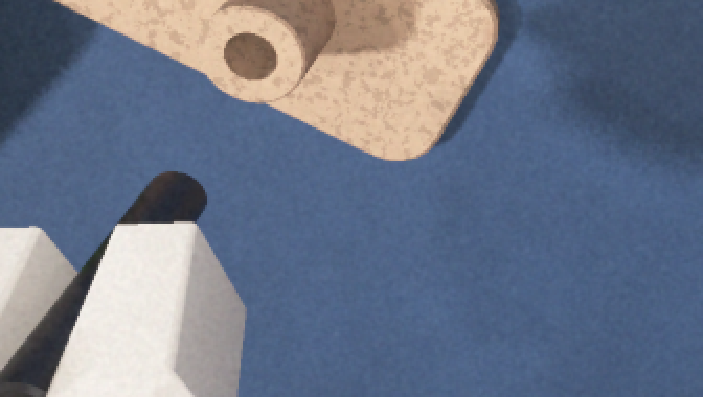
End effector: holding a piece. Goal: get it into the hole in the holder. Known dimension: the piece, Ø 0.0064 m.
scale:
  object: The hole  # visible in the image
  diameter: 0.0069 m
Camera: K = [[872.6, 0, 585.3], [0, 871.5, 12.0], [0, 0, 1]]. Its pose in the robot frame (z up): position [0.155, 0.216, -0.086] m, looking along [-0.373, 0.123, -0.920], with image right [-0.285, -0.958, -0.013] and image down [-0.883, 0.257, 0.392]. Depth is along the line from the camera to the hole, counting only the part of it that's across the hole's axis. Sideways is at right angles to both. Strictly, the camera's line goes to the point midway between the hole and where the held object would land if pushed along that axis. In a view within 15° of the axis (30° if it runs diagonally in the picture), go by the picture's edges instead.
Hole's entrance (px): (250, 56)

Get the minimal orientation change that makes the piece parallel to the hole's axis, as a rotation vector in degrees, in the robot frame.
[-2, 0, 0]
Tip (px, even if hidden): (178, 194)
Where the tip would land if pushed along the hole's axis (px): (253, 96)
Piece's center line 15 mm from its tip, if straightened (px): (107, 288)

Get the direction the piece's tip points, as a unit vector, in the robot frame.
[0.00, 0.03, -1.00]

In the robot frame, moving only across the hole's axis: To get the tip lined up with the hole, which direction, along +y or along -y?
-y

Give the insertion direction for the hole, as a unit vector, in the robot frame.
[0.00, 0.00, -1.00]

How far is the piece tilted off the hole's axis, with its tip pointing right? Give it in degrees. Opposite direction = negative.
-1

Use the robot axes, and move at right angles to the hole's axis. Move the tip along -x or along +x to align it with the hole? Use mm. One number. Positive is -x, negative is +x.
-5

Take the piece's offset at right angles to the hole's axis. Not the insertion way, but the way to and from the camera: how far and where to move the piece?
5 mm closer to the camera

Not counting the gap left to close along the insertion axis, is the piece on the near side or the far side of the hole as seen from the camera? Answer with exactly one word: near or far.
far
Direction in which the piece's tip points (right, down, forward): [-0.02, -0.38, 0.92]
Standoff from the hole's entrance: 22 mm
